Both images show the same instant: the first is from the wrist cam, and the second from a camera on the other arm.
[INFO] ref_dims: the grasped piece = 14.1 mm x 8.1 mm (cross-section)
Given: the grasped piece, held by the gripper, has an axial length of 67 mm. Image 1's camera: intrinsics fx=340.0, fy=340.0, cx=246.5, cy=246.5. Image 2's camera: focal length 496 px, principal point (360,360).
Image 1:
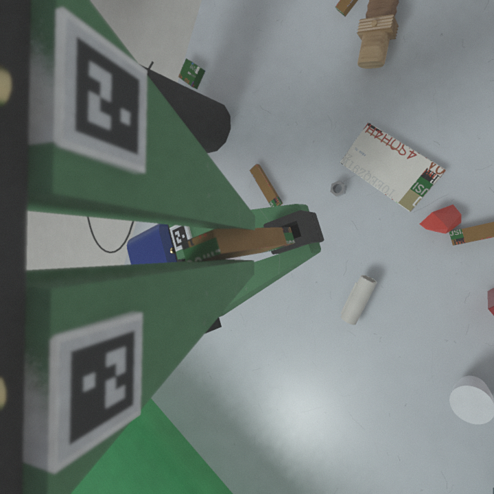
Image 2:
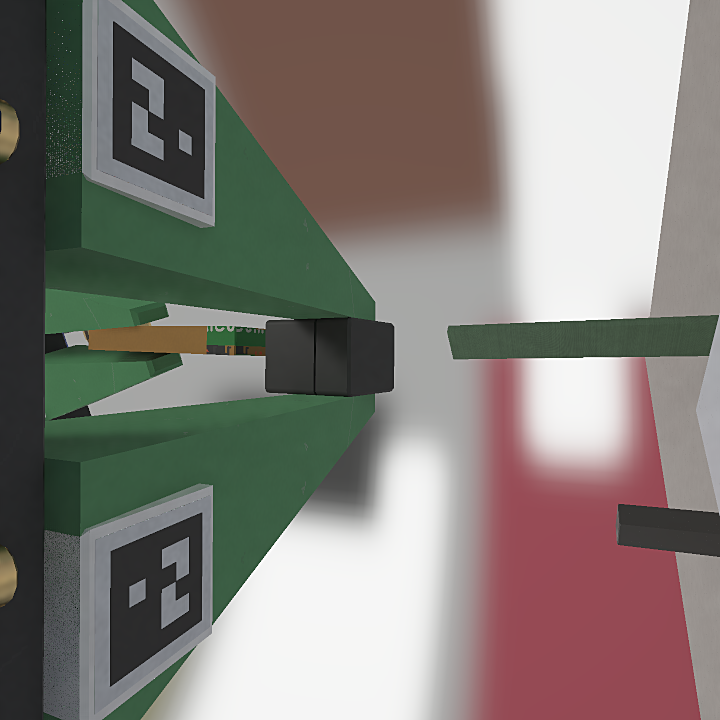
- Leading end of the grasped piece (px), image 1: (280,239)
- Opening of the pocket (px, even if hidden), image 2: (294,356)
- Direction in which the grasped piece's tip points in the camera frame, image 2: [0.87, 0.04, -0.48]
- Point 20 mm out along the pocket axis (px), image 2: (238,356)
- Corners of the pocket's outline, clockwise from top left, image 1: (272,229), (296,220), (301,236), (276,244)
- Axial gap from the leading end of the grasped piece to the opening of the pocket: 0.017 m
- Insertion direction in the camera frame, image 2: [0.87, 0.01, -0.49]
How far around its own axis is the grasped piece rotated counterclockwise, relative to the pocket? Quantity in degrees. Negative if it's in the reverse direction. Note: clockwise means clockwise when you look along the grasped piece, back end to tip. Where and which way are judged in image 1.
0
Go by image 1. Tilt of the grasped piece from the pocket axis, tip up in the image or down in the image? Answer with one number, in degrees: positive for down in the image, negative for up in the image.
-1
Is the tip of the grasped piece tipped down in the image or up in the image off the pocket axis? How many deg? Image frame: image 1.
Up, 1 degree
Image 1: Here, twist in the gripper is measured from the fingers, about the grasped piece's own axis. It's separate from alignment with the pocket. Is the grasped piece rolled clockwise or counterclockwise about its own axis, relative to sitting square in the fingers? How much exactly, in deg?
Counterclockwise, 19 degrees
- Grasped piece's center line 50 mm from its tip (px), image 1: (226,245)
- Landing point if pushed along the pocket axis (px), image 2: (299,341)
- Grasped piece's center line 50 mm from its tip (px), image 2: (138,339)
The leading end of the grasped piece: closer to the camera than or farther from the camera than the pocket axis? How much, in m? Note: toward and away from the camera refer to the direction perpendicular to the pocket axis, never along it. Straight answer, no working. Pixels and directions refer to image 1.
Closer, 0.003 m
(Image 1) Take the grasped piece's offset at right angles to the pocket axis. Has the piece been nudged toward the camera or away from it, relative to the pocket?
Toward it
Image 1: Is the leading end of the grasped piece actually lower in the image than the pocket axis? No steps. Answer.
Yes
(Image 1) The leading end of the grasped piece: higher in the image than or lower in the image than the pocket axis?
Lower
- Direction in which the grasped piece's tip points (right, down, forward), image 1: [0.48, -0.06, 0.88]
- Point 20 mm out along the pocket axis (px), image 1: (271,232)
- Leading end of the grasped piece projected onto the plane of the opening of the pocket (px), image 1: (292,238)
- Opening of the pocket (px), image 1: (286,232)
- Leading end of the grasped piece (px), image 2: (252,341)
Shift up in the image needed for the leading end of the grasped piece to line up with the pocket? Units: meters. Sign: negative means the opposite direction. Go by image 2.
-0.004
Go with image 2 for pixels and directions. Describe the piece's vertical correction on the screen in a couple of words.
Move it down
